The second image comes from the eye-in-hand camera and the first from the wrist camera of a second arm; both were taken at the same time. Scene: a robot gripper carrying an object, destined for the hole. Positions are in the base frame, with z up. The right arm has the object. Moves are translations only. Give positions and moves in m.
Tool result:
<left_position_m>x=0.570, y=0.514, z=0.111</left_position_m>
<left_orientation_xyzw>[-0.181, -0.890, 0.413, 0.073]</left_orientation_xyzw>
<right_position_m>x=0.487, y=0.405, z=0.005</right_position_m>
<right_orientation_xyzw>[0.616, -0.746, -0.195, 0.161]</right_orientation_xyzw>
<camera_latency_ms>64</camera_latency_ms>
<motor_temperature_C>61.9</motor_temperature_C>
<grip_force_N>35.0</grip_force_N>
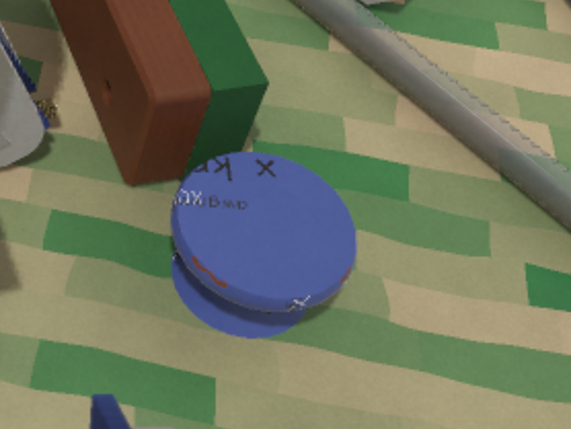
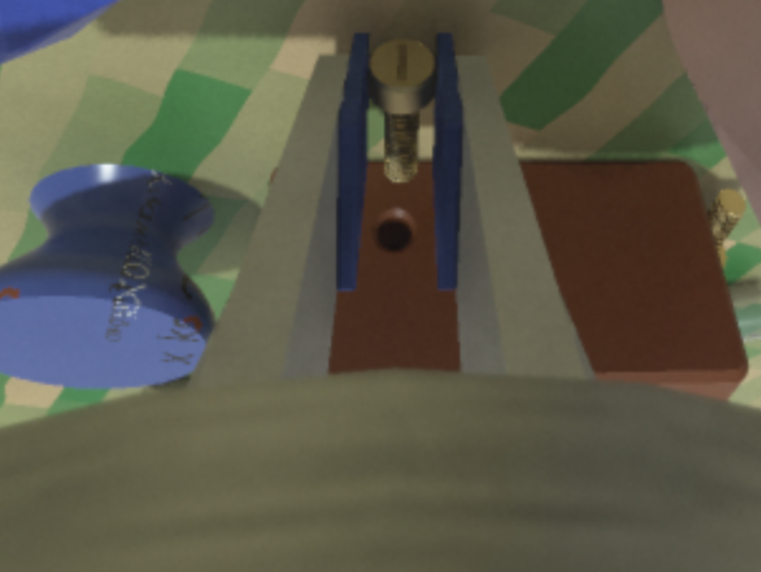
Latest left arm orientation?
[-0.181, -0.890, 0.413, 0.073]
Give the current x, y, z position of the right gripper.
x=0.487, y=0.405, z=0.005
